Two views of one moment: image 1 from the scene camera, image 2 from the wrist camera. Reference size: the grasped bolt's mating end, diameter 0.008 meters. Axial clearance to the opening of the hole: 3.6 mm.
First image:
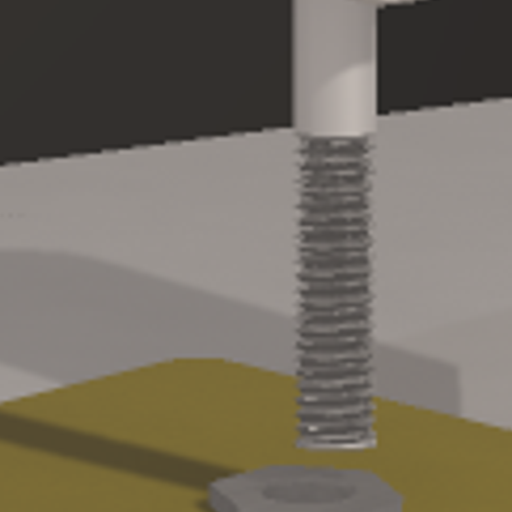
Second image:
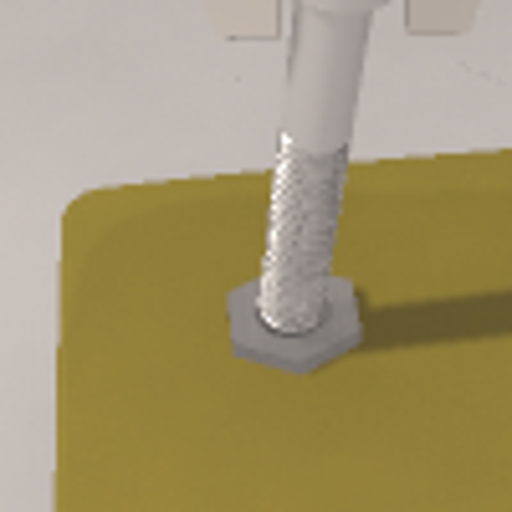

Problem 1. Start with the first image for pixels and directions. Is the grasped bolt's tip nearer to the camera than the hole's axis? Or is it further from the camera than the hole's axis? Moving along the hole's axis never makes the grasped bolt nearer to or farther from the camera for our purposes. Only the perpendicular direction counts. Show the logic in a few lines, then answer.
The first image: bottom at (335, 446), hole at (306, 489)
The second image: bottom at (290, 309), hole at (292, 311)
Let g be the gap along the axis, d the offset away from the first image's camera, and s the offset to the right in the first image
s ≈ 2.7 mm
In the first image it looks 4.1 mm out along the axis: 0.96 g + 0.27 d = 4.1
In the second image it looks -0.2 mm across the axis (right is positive): 0.71 d - 0.7 s = -0.2
Solving: g = 3.6 mm, d = 2.4 mm
So: further
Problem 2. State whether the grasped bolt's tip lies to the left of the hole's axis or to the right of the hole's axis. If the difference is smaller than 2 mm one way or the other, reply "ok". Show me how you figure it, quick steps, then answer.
Bottom at (335, 446), hole at (306, 489)
Gap along the axis ≈ 3.6 mm
Pushed straight in, it lands at (334, 483)
Its miss has a component of 28.4 px to the right
Scale that way ≈ 10.68 px/mm
Offset = 28.4 / 10.68 = 2.7 mm
So: right
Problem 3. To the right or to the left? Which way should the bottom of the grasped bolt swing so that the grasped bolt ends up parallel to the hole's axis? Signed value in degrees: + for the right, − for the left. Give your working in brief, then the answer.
Bottom at (335, 446)
30 mm back along its center line: (335, 122)
If it were straight, that would be at (341, 129)
The difference has a component of 6.2 px to the left
At about 10.82 px/mm, that's 6.2 / 10.82 = 0.6 mm
Its top leans asin(0.6 / 30) = 1° that way, so its bottom points to the right
So: -1
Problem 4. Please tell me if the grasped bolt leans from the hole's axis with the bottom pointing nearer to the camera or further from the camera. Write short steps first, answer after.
If it were straight, the grasped bolt would be seen about 75° from end-on
It's seen about 84° from end-on
Its top leans 84 - 75 = 9° further from the camera, so its bottom points nearer to the camera
So: nearer
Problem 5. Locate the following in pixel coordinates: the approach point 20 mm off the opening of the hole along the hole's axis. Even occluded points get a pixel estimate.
(310, 279)
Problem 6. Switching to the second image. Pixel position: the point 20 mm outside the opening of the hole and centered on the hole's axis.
(285, 183)
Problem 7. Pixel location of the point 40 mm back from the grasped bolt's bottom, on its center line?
(328, 46)
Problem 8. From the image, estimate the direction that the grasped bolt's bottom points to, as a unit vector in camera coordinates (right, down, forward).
[-0.11, 0.60, 0.79]
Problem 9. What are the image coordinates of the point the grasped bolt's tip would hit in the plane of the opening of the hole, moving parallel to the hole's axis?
(292, 330)
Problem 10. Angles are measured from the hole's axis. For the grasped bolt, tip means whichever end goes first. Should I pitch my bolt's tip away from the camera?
No.
